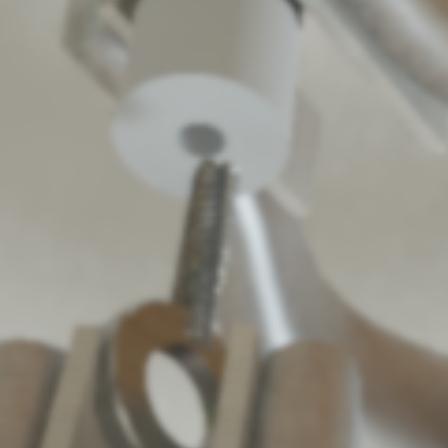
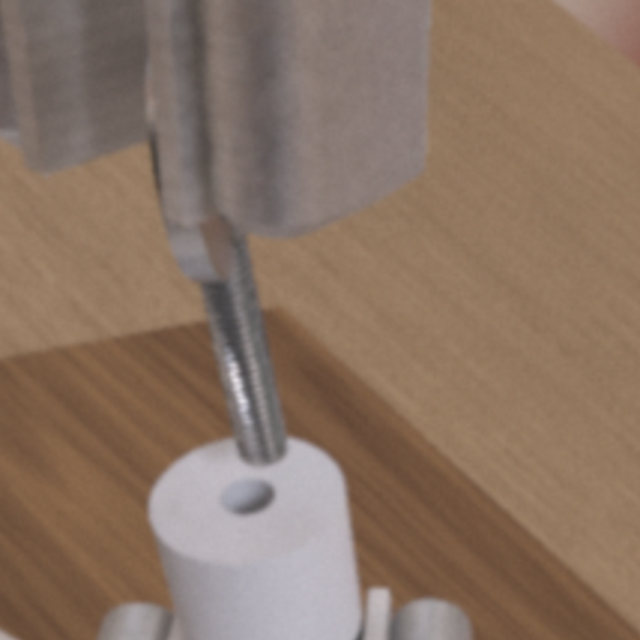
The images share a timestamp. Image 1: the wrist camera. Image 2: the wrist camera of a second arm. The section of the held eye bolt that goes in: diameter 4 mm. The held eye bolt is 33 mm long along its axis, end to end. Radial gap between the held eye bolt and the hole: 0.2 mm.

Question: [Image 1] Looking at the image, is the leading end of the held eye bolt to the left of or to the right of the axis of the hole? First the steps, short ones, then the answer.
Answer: Tip at [216, 172], hole at [201, 140]
Gap along the axis ≈ 4.9 mm
Pushed straight in, it lands at [222, 133]
Its miss has a component of 19.8 px to the right
Scale that way ≈ 11.27 px/mm
Offset = 19.8 / 11.27 = 1.8 mm
Answer: right
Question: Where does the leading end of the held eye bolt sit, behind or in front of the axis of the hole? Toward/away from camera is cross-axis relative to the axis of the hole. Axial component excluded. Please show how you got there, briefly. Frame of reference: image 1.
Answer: Image 1: tip at [216, 172], hole at [201, 140]
Image 2: tip at [264, 452], hole at [247, 496]
Let g be the gap along the axis, d the offset away from image 1's camera, and s the offset to the right in image 1
s ≈ 1.8 mm
In image 1 it looks 2.6 mm out along the axis: 0.71 g + 0.71 d - 0.01 s = 2.6
In image 2 it looks 3.2 mm out along the axis: 0.76 g - 0.32 d - 0.56 s = 3.2
Solving: g = 5.0 mm, d = -1.3 mm
Answer: in front
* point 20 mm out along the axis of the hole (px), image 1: [175, 309]
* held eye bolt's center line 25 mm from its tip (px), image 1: [176, 400]
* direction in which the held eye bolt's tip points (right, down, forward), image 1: [0.03, -0.77, 0.64]
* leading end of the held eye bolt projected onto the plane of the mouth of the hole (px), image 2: [272, 499]
